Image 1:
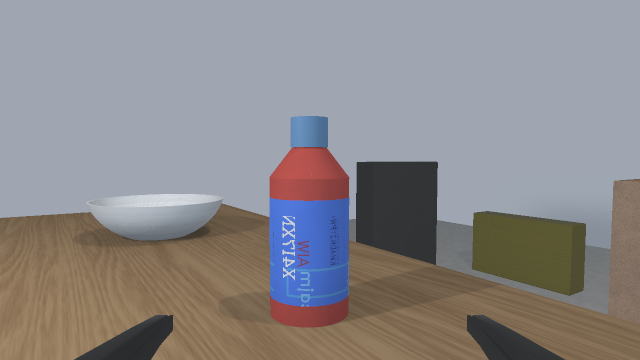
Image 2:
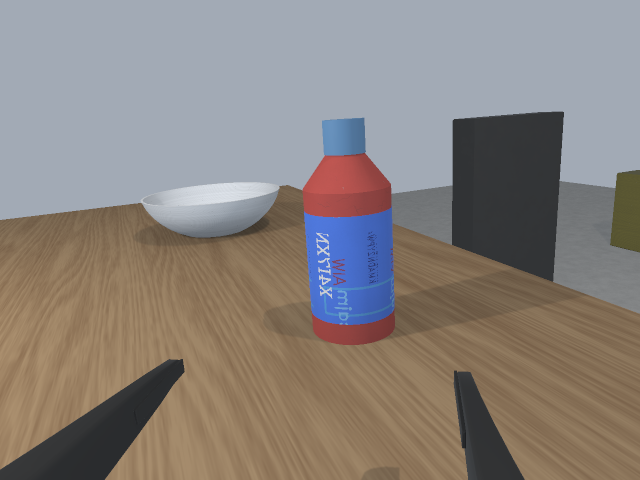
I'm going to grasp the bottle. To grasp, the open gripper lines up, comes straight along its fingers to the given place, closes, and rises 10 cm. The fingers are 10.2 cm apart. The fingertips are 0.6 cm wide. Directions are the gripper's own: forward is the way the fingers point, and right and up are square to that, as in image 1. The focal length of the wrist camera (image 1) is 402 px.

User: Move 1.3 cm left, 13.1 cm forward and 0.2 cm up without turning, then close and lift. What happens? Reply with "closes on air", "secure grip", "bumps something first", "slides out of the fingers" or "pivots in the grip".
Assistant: closes on air

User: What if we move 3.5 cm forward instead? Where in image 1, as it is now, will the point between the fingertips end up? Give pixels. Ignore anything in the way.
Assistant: [320, 289]

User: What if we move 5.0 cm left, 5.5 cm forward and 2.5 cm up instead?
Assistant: [215, 223]

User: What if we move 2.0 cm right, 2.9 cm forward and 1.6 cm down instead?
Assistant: [367, 331]

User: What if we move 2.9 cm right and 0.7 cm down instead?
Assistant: [402, 341]

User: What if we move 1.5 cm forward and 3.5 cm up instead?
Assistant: [320, 215]

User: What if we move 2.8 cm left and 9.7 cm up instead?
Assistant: [237, 37]

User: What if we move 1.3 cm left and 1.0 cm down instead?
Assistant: [282, 349]

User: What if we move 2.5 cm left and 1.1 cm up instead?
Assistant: [248, 290]
